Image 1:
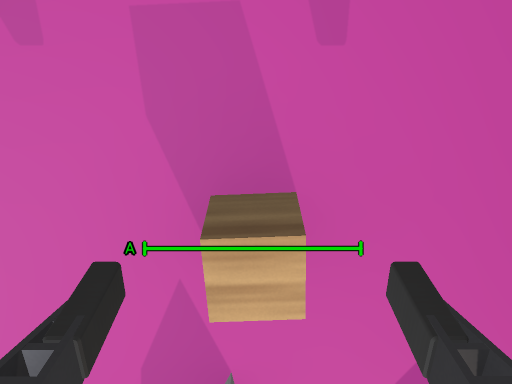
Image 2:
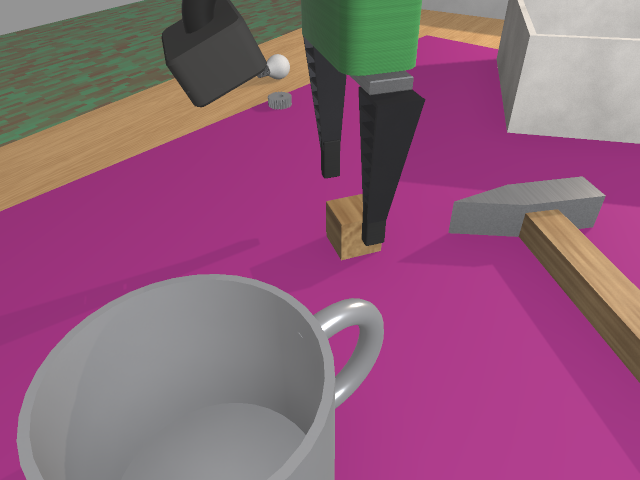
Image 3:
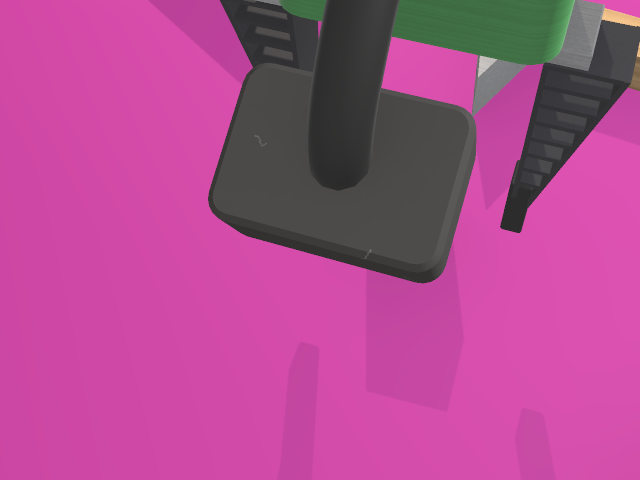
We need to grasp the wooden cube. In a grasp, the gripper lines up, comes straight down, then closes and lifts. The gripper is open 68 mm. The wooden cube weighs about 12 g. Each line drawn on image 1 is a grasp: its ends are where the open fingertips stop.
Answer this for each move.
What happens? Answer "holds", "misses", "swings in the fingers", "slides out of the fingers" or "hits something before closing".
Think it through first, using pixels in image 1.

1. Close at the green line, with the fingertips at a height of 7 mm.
Open fingertips: [144, 248] and [360, 248]
Way in: clear.
The fingers overlap it by 20 mm from their tips.
Width at the pads: 26 mm
Once gripped, the pads press on it head-on.
Weight: about 12 g
Center of mass: [255, 253], 2 mm horizontally from the middle of where it's gripped
The pads can hold that.
Answer: holds
